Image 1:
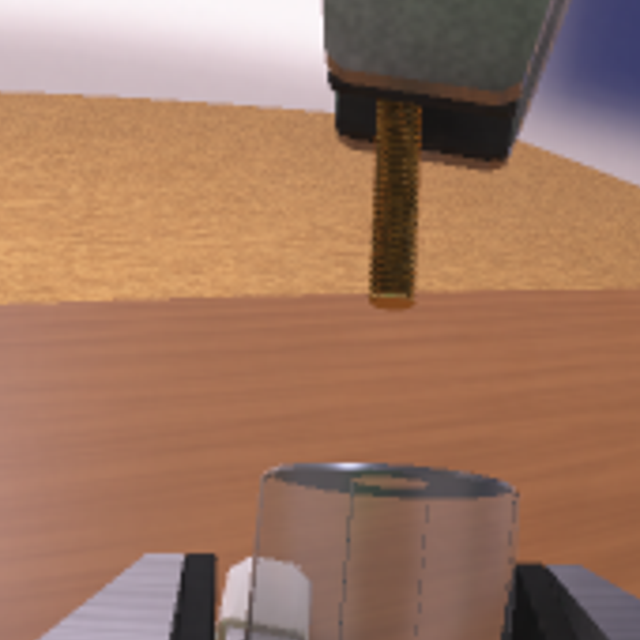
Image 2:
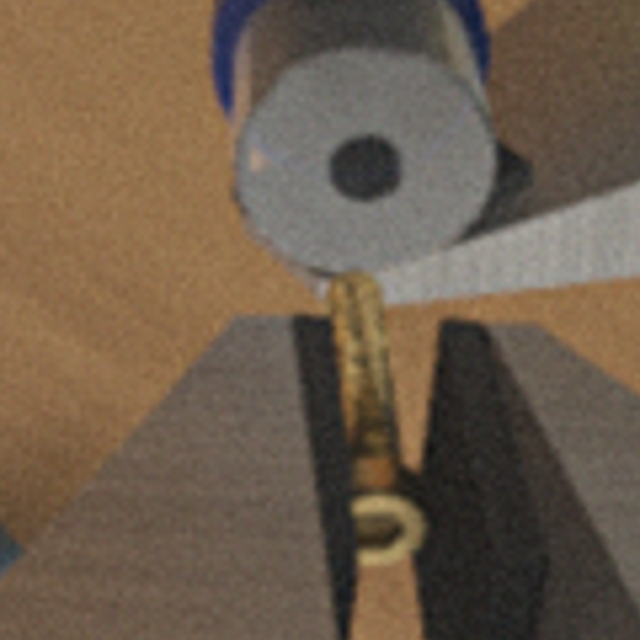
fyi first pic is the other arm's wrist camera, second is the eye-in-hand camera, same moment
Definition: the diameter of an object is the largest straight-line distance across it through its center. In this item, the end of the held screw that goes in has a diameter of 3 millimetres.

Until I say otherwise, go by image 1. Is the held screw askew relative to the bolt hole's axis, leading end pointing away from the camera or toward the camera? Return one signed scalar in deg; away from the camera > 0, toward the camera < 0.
0.0
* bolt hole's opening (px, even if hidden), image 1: (390, 482)
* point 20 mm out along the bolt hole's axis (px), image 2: (393, 395)
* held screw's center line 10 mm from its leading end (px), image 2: (365, 420)
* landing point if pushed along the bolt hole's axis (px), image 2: (342, 177)
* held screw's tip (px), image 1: (391, 303)
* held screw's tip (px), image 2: (353, 292)
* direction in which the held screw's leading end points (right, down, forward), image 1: [-0.11, 0.97, -0.21]
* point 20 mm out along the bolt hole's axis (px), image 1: (407, 162)
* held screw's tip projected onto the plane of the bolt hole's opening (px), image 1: (380, 484)
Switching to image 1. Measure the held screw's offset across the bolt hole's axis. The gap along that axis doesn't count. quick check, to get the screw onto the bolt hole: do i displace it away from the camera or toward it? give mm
toward the camera, 1.3 mm
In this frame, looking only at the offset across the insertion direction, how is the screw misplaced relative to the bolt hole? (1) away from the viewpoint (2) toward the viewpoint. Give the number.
1
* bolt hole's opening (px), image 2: (366, 168)
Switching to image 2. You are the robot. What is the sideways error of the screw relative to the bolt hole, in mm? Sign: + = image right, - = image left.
-1.4 mm
